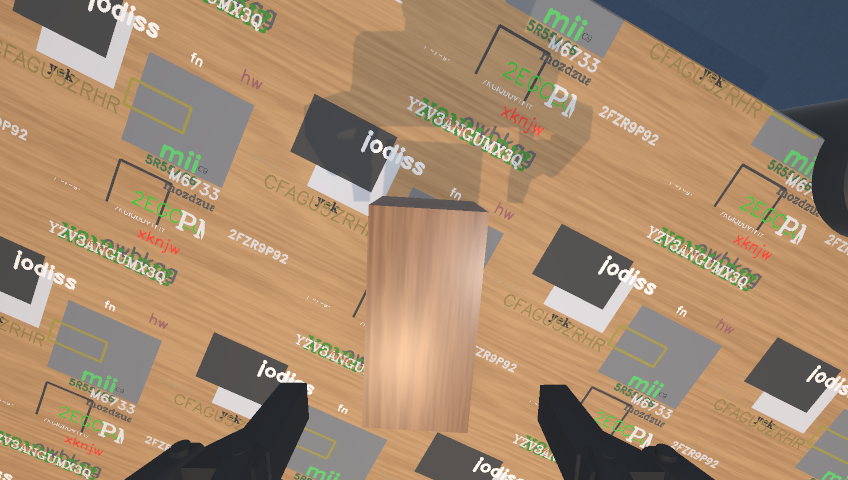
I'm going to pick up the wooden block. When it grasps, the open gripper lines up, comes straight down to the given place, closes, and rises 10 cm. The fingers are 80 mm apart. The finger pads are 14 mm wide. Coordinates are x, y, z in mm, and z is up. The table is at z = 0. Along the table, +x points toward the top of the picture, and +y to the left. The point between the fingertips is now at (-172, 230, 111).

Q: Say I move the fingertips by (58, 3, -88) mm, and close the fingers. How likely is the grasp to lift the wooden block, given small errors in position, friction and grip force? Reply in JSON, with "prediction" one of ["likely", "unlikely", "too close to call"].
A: {"prediction": "likely"}
